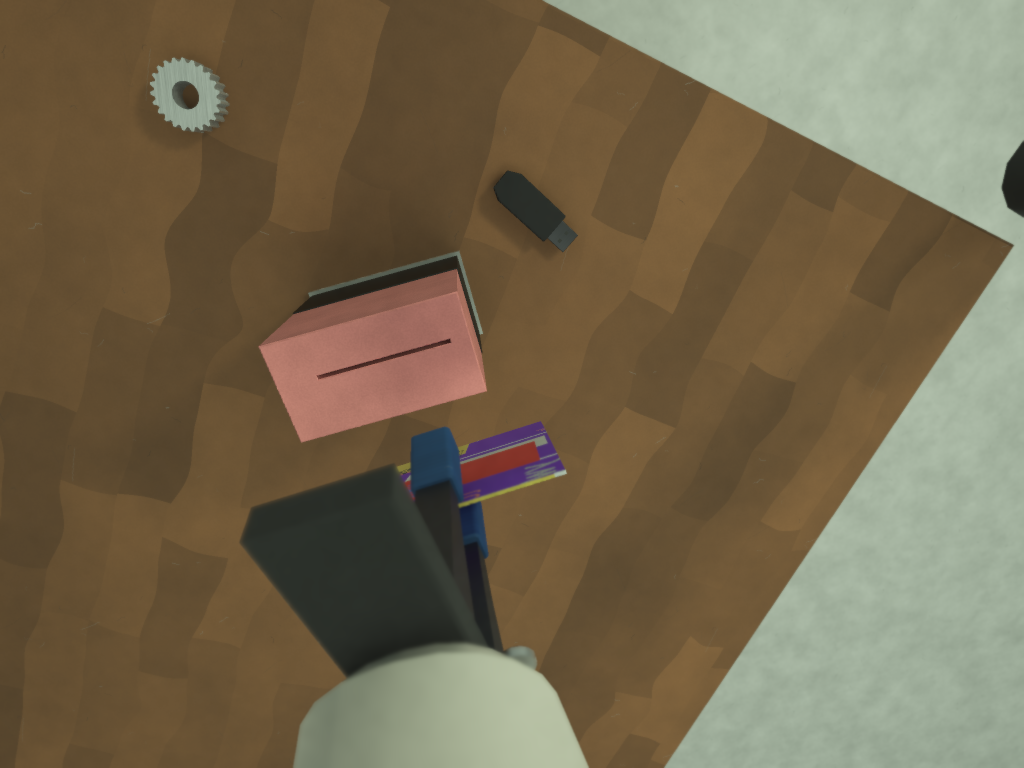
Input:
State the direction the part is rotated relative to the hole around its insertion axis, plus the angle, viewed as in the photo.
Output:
counterclockwise, 2°

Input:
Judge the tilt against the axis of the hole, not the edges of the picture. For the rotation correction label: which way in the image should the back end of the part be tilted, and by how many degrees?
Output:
Right, 7°

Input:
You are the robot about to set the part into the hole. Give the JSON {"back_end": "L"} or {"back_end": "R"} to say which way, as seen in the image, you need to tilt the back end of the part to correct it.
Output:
{"back_end": "R"}

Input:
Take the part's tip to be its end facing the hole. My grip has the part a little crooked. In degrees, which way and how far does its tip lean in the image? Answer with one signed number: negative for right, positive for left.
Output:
-7°

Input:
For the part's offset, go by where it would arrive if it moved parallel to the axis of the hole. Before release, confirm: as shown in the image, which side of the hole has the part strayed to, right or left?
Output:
Right

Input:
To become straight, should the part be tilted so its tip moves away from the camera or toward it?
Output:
It should be tilted so its tip moves toward the camera.

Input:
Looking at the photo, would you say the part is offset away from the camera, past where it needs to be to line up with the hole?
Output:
Yes

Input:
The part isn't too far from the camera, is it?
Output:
Yes, it is.

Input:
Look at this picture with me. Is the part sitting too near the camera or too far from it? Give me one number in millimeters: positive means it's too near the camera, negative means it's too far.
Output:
-15.2 mm
